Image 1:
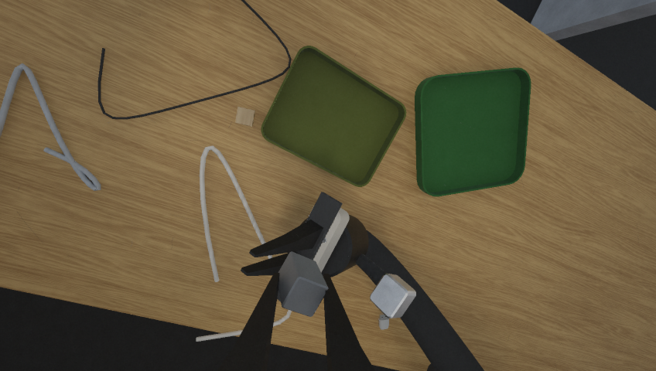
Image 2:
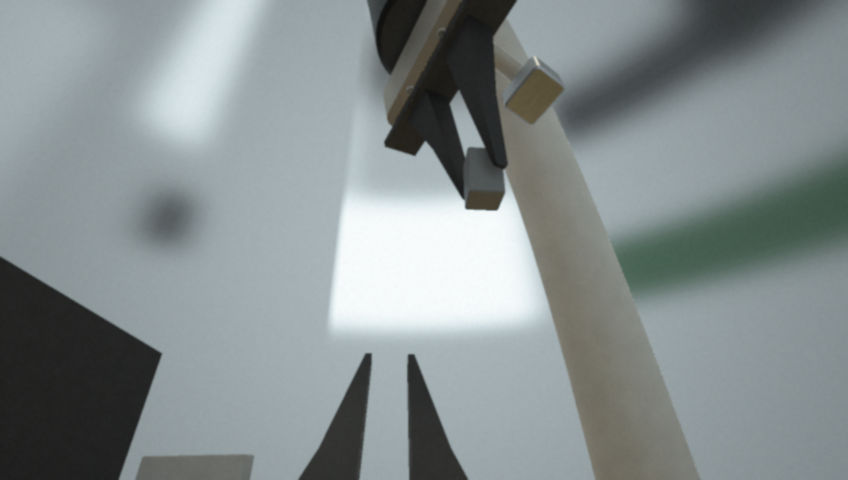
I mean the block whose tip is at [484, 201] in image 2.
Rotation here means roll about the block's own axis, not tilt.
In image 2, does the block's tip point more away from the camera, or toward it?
Toward
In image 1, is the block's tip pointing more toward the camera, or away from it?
Away
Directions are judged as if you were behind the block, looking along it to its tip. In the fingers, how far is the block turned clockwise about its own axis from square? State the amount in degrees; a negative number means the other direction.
27
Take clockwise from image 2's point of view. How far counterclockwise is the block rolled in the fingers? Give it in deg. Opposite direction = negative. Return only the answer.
27
